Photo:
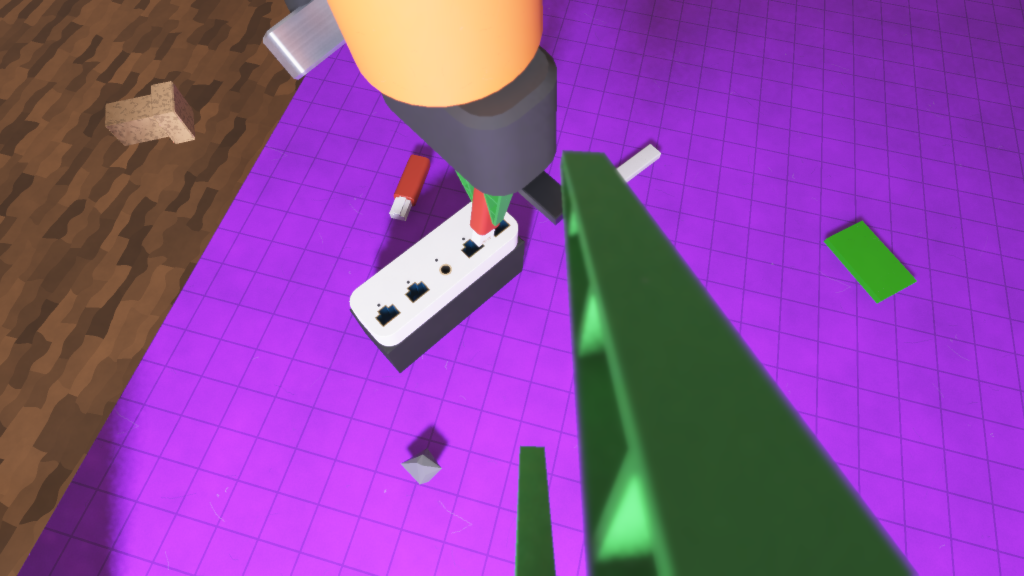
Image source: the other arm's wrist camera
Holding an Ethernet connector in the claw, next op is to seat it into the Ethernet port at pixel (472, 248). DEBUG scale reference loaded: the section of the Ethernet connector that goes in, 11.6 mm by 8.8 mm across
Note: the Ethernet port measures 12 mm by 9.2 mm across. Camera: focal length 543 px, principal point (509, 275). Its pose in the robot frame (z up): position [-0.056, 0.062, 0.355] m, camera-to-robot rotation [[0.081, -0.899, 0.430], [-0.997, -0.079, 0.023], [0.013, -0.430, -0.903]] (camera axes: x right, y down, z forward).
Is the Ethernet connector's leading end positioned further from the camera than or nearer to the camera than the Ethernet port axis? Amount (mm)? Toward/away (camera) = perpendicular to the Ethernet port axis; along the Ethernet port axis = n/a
4.7 mm further
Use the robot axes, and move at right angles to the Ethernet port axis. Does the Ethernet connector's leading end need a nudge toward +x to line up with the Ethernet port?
No
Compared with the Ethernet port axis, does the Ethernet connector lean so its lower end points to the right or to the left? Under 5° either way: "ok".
Left
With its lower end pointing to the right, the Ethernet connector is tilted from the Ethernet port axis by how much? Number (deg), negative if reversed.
-7
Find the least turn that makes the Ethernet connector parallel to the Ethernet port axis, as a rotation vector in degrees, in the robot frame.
[-6, -6, 0]
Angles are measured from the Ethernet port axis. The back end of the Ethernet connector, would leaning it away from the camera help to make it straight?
No
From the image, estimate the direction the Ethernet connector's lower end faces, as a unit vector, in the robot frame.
[-0.10, 0.11, -0.99]
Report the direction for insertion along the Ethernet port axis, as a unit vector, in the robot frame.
[0.00, 0.00, -1.00]
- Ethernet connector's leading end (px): (482, 238)
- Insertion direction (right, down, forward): [-0.01, 0.43, 0.90]
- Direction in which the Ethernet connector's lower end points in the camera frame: [-0.13, 0.50, 0.85]
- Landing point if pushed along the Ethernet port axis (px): (482, 240)
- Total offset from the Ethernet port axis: 7.9 mm
